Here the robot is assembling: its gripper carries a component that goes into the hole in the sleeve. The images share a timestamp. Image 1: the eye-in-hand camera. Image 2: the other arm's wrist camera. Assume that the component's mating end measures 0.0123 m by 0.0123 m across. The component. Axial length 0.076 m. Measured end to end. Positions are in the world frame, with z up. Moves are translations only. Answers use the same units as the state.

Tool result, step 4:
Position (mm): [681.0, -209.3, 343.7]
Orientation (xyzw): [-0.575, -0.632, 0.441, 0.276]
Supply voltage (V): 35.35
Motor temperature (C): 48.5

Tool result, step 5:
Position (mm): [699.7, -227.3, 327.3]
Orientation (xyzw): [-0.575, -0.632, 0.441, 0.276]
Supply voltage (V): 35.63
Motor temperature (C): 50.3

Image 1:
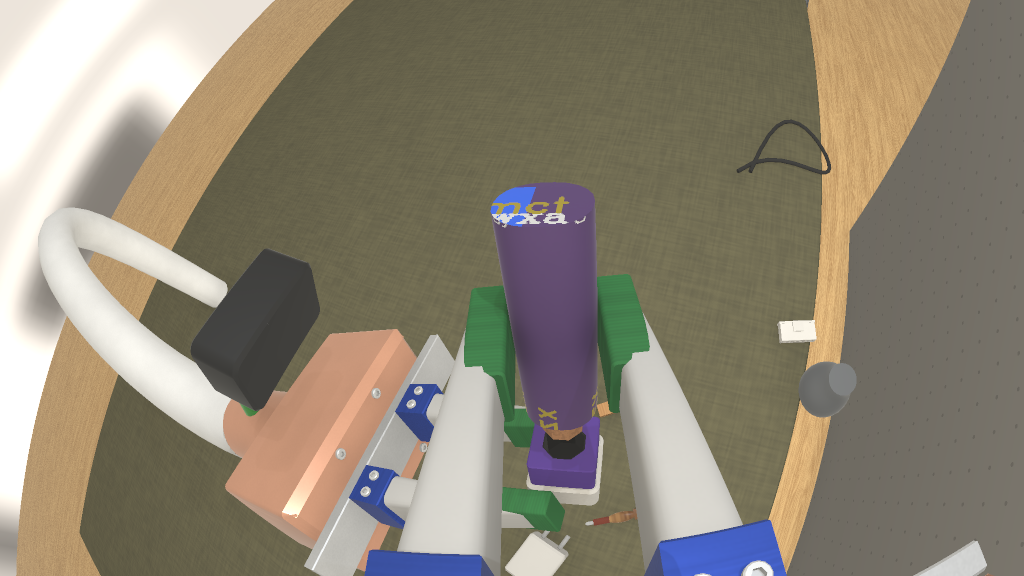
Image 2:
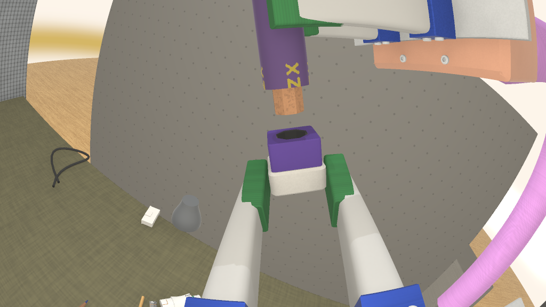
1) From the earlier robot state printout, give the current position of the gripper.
[699.7, -227.3, 327.3]
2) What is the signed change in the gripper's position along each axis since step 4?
[18.7, -18.0, -16.4]
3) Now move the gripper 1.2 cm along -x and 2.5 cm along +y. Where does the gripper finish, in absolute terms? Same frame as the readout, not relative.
[687.7, -202.3, 327.3]
